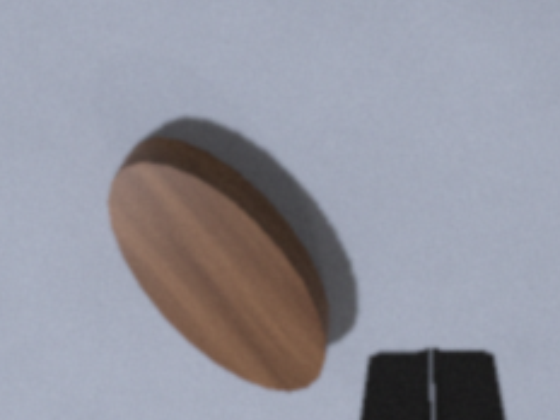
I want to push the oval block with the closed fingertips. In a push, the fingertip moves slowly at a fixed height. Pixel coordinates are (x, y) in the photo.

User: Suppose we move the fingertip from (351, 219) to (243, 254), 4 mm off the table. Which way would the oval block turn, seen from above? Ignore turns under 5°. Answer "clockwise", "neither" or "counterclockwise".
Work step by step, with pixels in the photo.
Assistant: In the photo, it goes mostly left.
The center of mass is at (225, 268). Projected to the push's height, it's at (228, 260).
The push's line passes through the center of mass.
Pushing left, through the center of mass, slides it with almost no turn.
Answer: neither
